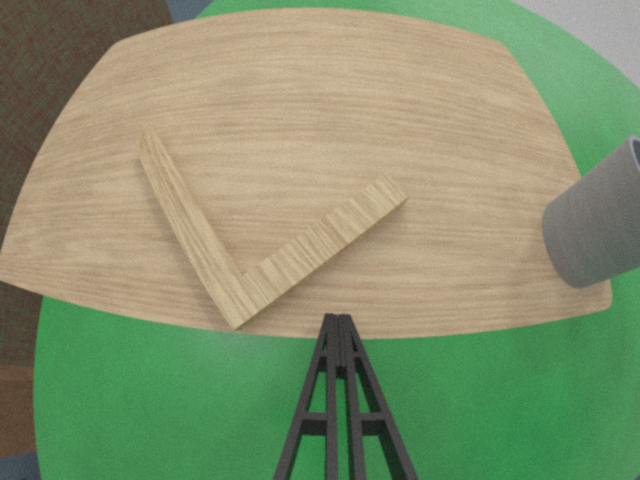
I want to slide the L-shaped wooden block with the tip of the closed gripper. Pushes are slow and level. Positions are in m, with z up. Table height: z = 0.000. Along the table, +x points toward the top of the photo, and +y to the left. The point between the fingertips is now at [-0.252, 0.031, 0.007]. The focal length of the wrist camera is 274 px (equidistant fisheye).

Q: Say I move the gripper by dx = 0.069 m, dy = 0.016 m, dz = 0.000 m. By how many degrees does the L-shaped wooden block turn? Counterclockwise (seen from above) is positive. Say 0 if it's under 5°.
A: 20

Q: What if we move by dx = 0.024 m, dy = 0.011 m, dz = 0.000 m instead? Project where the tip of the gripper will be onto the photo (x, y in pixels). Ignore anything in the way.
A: [315, 273]

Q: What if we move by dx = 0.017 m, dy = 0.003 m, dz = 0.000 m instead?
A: [331, 286]

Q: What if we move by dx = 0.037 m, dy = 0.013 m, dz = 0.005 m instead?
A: [310, 246]

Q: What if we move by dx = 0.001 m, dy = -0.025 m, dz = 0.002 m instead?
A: [386, 316]

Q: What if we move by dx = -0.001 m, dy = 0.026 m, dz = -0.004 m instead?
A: [284, 321]
